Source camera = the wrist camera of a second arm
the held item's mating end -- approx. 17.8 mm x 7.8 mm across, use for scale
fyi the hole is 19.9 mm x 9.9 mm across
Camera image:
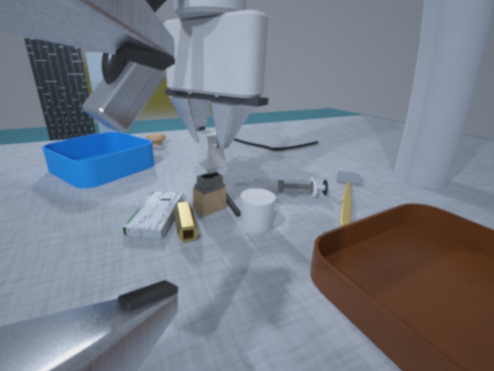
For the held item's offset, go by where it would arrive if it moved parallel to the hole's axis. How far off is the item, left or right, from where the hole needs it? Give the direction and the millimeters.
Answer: 1.8 mm right
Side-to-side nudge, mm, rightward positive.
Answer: -1.8 mm
